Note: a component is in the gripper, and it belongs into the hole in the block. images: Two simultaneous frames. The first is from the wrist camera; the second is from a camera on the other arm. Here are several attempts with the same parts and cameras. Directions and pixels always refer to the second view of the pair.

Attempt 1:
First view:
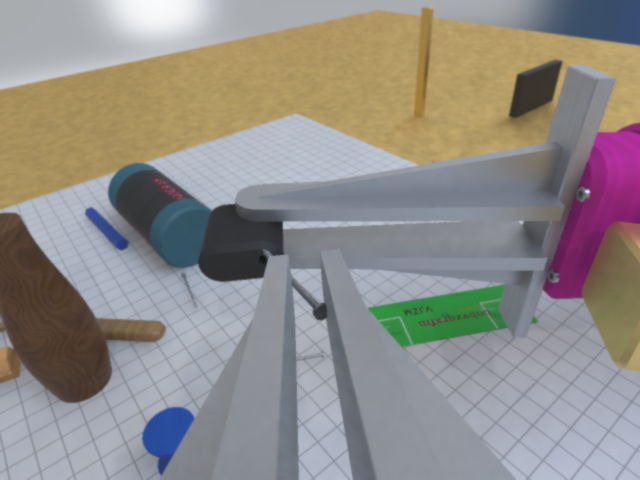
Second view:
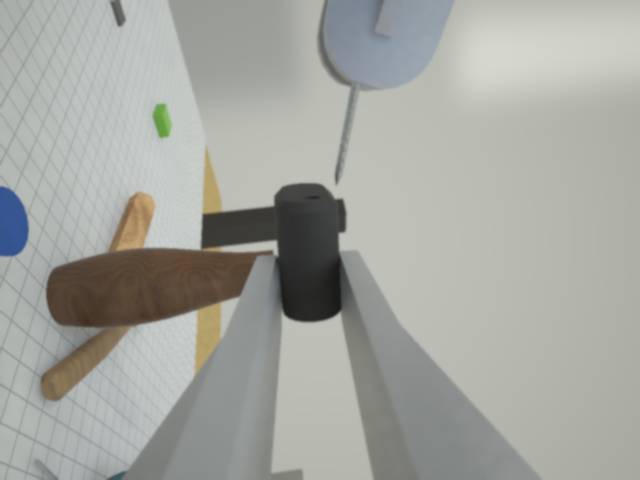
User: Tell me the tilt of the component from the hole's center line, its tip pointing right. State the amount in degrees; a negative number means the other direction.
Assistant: -10.6
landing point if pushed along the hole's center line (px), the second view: [336, 196]
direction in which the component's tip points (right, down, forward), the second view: [-0.14, 0.77, 0.63]

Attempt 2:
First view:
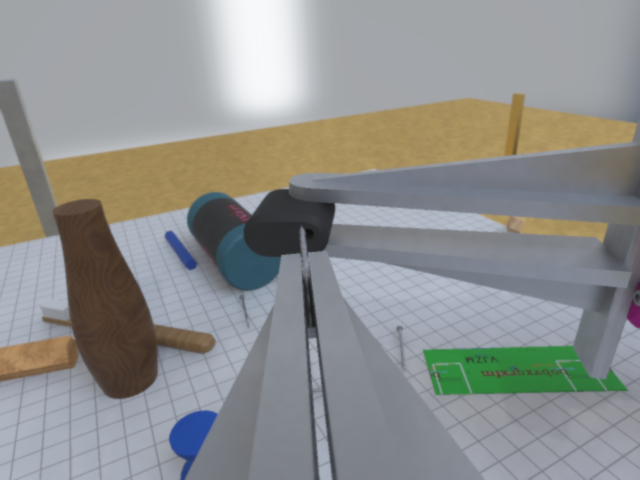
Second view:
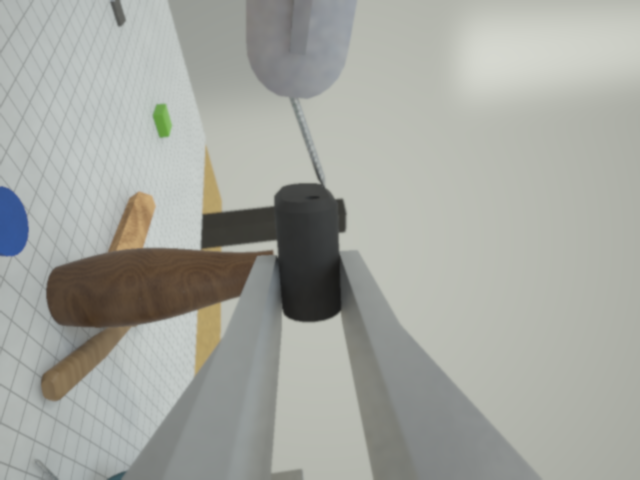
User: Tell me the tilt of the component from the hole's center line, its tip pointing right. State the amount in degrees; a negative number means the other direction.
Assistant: 15.5
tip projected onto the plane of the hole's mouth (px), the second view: [325, 195]
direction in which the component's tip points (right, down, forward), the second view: [0.31, 0.82, 0.48]

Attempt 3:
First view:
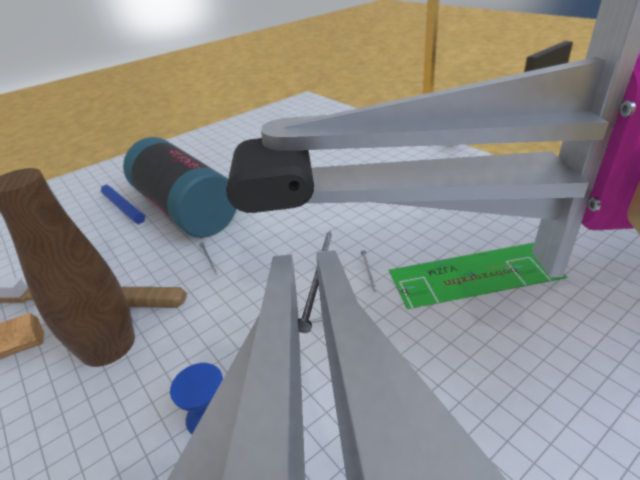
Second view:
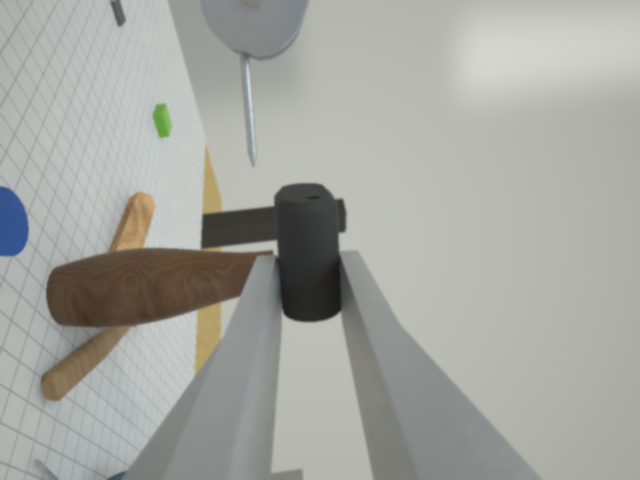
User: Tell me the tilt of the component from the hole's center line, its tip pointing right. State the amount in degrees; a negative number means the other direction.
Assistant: 0.5
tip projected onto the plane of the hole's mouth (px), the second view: [257, 210]
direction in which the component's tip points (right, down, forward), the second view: [0.08, 1.00, 0.05]
